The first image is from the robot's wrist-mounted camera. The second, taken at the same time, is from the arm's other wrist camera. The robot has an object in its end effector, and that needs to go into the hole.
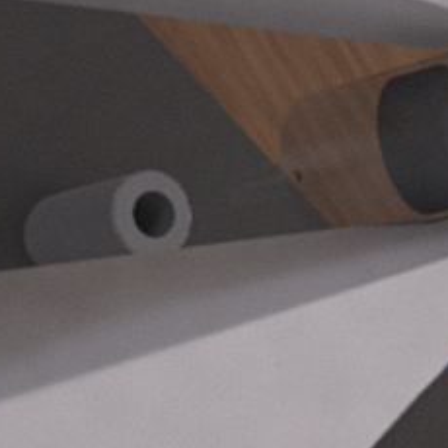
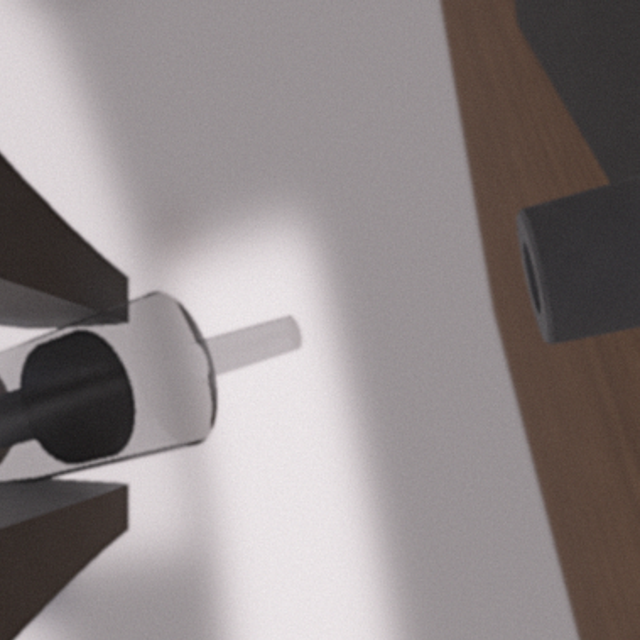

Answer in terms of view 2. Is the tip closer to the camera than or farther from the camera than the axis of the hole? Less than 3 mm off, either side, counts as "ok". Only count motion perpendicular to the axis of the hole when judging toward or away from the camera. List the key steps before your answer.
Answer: View 2: tip at (295, 331), hole at (531, 278)
View 1: tip at (237, 191), hole at (154, 214)
Let g be the gap along the axis, d the offset away from view 2's camera, and s the offset downward in view 2
s ≈ -0.5 mm
In view 2 it looks 23.5 mm out along the axis: 1.0 g + 0.08 d = 23.5
In view 1 it looks 11.1 mm out along the axis: 0.6 g + 0.78 d + 0.2 s = 11.1
Solving: g = 23.8 mm, d = -4.0 mm
Final answer: closer

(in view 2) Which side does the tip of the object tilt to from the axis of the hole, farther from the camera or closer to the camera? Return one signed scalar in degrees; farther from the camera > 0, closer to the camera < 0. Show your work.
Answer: If it were straight, the object would be seen about 101° from end-on
It's seen about 109° from end-on
Its tail end leans 109 - 101 = 8° farther from the camera, so its tip points closer to the camera
Final answer: -8
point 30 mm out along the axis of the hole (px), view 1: (289, 183)
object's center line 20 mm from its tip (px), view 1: (355, 160)
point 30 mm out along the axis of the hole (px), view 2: (253, 345)
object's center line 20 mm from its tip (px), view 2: (151, 375)
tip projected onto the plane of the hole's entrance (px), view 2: (534, 272)
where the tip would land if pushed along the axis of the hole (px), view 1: (131, 215)

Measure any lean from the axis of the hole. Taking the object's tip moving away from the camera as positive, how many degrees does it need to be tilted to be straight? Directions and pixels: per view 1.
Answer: 8°
